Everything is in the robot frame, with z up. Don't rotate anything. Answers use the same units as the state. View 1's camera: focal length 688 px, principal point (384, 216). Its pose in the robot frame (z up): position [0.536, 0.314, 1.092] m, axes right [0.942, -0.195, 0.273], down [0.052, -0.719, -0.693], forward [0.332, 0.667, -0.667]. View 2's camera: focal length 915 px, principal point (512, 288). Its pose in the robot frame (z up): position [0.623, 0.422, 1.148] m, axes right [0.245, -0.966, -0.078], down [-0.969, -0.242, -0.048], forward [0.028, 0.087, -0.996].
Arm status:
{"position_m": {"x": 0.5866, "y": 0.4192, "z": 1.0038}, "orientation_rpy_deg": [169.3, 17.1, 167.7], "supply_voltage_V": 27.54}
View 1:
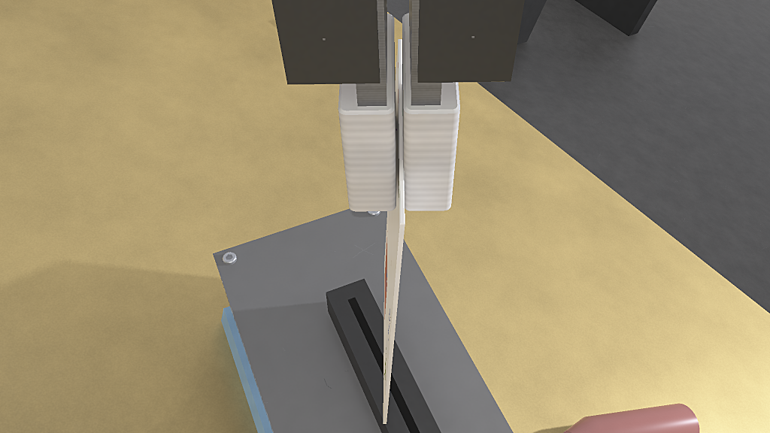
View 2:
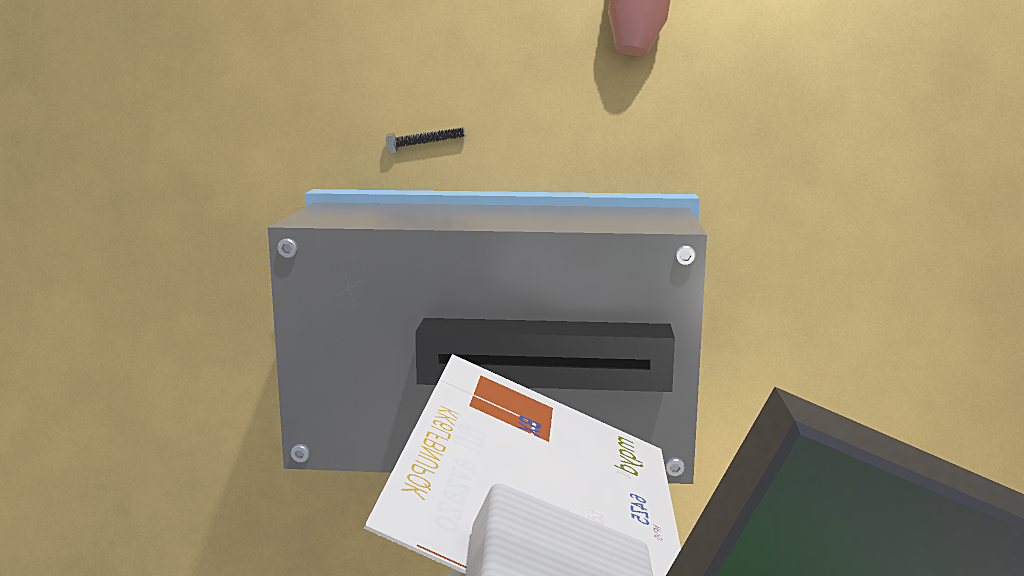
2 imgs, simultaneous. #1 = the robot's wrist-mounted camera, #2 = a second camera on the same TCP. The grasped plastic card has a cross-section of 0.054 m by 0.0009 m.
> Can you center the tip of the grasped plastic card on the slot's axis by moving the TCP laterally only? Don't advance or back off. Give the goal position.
{"x": 0.5866, "y": 0.4236, "z": 1.0041}
